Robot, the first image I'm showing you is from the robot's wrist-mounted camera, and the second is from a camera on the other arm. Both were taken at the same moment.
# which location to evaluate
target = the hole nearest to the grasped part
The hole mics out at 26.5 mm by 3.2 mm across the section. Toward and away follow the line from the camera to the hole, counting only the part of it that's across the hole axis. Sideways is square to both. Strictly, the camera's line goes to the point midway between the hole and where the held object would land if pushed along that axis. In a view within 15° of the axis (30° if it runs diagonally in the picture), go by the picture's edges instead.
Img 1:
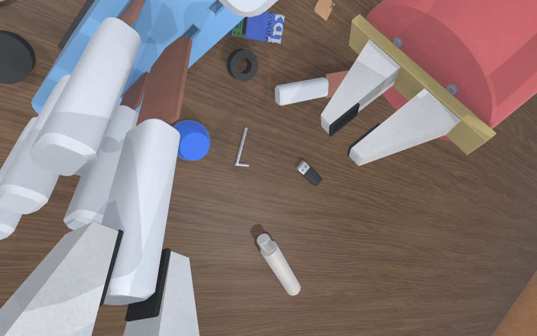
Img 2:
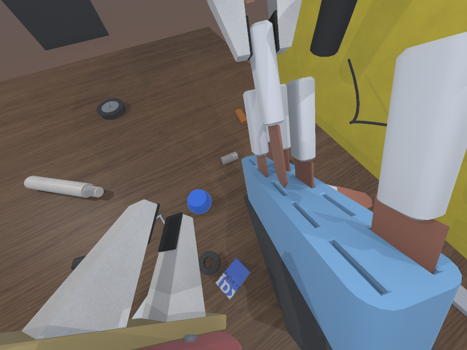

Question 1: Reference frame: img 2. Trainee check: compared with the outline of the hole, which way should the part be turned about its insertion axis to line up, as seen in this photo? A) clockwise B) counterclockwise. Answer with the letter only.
B
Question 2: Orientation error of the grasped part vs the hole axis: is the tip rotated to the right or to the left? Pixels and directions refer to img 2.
right
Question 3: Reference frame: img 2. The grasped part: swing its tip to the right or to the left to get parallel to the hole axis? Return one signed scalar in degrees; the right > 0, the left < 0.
-3
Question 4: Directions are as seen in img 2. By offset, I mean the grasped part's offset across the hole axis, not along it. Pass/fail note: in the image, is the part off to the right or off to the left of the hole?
Off to the right
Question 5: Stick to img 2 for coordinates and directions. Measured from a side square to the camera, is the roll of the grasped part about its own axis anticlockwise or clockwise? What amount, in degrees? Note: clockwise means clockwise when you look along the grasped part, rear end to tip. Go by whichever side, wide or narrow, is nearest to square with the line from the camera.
anticlockwise, 16°
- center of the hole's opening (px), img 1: (177, 46)
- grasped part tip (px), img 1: (173, 42)
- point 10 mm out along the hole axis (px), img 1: (173, 59)
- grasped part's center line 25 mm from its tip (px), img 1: (164, 82)
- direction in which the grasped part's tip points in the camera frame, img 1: [-0.02, -0.84, 0.53]
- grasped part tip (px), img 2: (282, 185)
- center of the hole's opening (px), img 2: (278, 187)
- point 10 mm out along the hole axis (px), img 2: (277, 176)
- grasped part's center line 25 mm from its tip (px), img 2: (277, 156)
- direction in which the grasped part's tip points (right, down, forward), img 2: [0.23, 0.90, 0.36]
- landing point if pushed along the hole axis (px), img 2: (282, 187)
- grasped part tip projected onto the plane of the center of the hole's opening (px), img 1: (174, 40)
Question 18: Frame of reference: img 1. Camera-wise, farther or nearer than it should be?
Nearer
